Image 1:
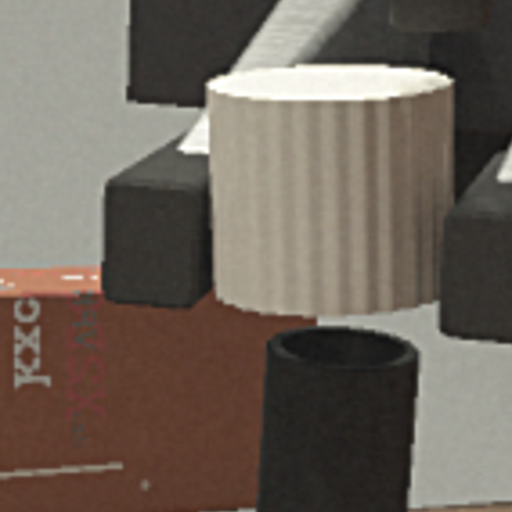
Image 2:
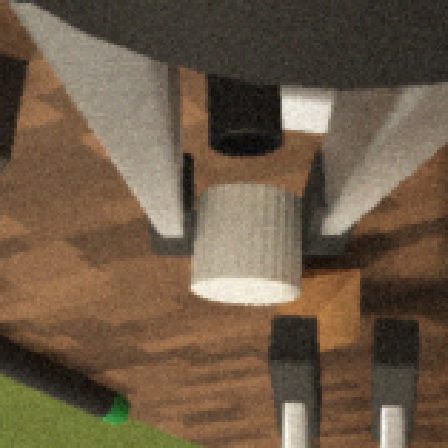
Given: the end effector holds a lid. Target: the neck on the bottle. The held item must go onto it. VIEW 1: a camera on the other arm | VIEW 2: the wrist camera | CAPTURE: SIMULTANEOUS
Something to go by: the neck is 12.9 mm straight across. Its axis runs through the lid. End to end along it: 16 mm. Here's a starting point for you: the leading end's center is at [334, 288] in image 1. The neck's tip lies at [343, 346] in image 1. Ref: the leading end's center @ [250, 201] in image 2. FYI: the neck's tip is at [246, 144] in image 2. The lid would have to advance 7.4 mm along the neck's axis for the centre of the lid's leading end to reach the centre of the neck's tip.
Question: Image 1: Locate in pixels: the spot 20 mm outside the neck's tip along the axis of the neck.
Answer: [359, 112]
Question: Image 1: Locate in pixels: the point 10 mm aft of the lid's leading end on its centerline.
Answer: [331, 164]
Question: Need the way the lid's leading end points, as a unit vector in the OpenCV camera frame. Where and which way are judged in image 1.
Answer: [0.02, 0.97, 0.24]
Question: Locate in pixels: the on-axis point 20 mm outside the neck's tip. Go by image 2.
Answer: [252, 257]
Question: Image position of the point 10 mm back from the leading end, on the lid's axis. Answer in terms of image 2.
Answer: [247, 255]
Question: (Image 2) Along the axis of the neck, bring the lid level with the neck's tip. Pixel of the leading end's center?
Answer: [248, 162]
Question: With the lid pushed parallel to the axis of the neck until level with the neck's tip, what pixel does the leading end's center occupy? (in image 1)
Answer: [328, 376]
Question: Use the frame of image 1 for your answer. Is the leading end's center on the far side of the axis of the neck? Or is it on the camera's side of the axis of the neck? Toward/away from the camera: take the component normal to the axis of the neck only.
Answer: Camera's side
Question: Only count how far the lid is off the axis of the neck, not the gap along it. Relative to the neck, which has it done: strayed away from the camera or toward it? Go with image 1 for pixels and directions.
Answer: toward
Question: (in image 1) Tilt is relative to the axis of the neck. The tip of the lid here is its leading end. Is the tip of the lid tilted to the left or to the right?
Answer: The tip is tilted to the right.
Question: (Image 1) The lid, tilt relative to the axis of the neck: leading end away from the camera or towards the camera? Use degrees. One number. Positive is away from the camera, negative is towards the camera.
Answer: -2
